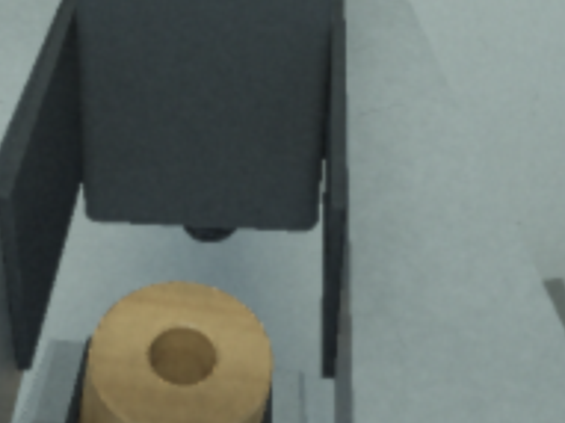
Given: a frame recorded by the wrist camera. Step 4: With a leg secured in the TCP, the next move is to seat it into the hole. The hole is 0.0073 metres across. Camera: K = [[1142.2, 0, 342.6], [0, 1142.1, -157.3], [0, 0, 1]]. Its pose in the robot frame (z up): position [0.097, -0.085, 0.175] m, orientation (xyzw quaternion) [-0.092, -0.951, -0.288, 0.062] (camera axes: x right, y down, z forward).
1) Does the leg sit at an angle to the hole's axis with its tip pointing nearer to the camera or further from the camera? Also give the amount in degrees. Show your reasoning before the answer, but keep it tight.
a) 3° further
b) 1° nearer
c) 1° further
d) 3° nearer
If it were straight, the leg would be seen about 45° from end-on
It's seen about 42° from end-on
Its back end leans 45 - 42 = 3° nearer to the camera, so its tip points further from the camera
=> a
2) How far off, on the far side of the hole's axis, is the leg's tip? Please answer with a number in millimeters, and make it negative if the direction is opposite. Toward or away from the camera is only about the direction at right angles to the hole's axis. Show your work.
Tip at (210, 221), hole at (183, 352)
Gap along the axis ≈ 18.3 mm
Pushed straight in, it lands at (185, 345)
Its miss has a component of 7.5 px further from the camera
Scale that way ≈ 7.96 px/mm
Offset = 7.5 / 7.96 = 0.9 mm
=> 0.9
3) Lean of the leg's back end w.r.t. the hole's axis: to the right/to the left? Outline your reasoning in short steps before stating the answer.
Tip at (210, 221)
20 mm back along its center line: (213, 67)
If it were straight, that would be at (243, 64)
The difference has a component of 28.7 px to the left
At about 10.83 px/mm, that's 28.7 / 10.83 = 2.7 mm
Its back end leans asin(2.7 / 20) = 8° that way, so its tip points to the right
=> Left
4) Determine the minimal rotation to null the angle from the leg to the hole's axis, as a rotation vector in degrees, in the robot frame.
[1, 0, -8]
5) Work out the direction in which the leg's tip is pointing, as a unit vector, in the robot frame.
[0.22, 0.97, 0.05]
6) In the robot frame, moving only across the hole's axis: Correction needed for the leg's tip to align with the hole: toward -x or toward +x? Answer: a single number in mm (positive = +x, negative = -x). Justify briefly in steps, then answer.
Move to the right ≈ 0.0 mm, along [-0.91, 0.33, 0.24]
Move further from the camera ≈ -0.9 mm, along [-0.20, 0.15, -0.97]
x: 0.0 × -0.91 + -0.9 × -0.2 = 0.2 mm
=> 0.2
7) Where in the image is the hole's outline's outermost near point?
(177, 382)
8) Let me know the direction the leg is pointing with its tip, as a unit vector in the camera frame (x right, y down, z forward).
[-0.07, 0.87, 0.49]
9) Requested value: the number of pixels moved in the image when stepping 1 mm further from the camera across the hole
8.0
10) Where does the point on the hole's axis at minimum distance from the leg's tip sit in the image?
(209, 228)
